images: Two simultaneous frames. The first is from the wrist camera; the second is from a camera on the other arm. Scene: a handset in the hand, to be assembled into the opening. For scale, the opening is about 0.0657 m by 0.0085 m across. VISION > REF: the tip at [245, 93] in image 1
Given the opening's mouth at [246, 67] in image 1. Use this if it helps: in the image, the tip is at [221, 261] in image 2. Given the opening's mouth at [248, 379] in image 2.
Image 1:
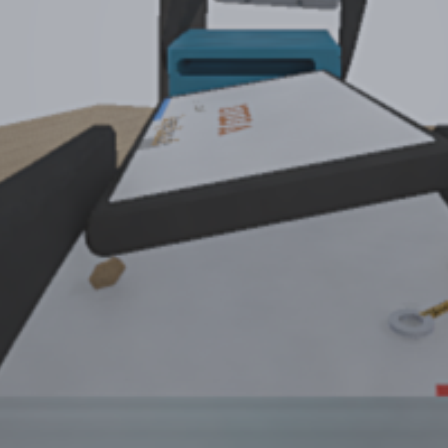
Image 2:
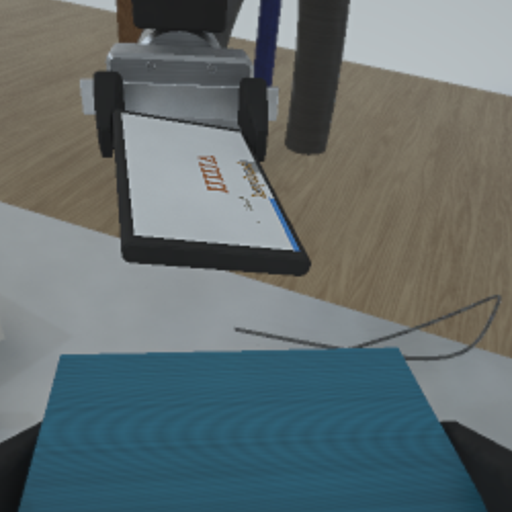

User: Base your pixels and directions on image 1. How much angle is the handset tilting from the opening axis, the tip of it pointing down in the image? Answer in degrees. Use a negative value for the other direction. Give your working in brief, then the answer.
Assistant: Tip at [245, 93]
50 mm back along its center line: [254, 120]
If it were straight, that would be at [237, 136]
The difference has a component of 15.8 px up in the image
At about 3.4 px/mm, that's 15.8 / 3.4 = 4.6 mm
Its back end leans asin(4.6 / 50) = 5° that way, so its tip points down in the image
=> 5
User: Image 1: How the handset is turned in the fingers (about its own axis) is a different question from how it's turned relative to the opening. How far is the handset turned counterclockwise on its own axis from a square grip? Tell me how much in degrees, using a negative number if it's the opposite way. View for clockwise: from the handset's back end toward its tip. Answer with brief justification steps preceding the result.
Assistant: Across its tip, its midline runs from [160, 108] to [328, 79]
Square in the fingers, that would run from [159, 95] to [329, 92]
So it's rolled about 9° counterclockwise
=> 9
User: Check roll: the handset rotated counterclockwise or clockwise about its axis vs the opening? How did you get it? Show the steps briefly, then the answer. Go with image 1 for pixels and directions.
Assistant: Across its tip, its midline runs from [160, 108] to [328, 79]
Matched to the opening, that would run from [159, 95] to [329, 92]
So it's rolled about 9° counterclockwise
=> counterclockwise
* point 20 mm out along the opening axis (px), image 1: [243, 76]
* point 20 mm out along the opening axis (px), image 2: [240, 332]
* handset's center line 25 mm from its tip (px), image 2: [210, 223]
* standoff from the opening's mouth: 57.8 mm
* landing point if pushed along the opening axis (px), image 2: [238, 373]
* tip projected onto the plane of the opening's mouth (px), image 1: [251, 63]
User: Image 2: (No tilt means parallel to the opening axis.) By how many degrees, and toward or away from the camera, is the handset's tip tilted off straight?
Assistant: 6 degrees, away from the camera.
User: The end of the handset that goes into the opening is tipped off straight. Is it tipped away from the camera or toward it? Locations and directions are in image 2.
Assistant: away
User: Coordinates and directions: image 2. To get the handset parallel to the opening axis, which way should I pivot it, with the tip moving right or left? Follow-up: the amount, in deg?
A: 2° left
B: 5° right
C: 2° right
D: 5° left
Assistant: D
